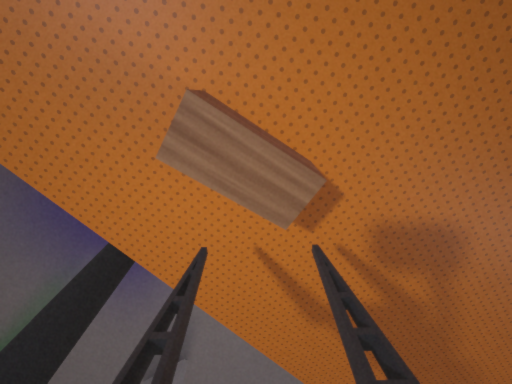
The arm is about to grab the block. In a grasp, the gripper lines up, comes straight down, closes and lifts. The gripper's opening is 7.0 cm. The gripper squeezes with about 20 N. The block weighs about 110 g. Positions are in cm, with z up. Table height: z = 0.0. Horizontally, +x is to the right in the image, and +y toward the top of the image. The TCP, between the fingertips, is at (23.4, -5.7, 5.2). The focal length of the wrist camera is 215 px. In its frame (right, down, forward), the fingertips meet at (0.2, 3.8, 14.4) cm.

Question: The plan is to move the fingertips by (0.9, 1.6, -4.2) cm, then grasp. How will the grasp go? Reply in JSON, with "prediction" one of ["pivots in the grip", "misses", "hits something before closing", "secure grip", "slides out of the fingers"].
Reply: {"prediction": "slides out of the fingers"}

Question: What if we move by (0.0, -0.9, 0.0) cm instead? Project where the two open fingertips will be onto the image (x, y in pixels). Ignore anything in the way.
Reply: (208, 260) and (310, 258)

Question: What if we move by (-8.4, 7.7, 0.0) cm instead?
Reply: (34, 133) and (167, 129)

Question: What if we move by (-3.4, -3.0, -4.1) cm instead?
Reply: (182, 247) and (260, 245)

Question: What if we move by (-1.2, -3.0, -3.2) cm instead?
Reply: (203, 253) and (284, 251)

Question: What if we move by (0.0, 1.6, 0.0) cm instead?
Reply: (204, 229) and (314, 226)

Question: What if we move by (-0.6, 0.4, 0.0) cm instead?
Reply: (197, 245) and (303, 242)

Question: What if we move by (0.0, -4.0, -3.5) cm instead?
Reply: (219, 260) and (297, 258)
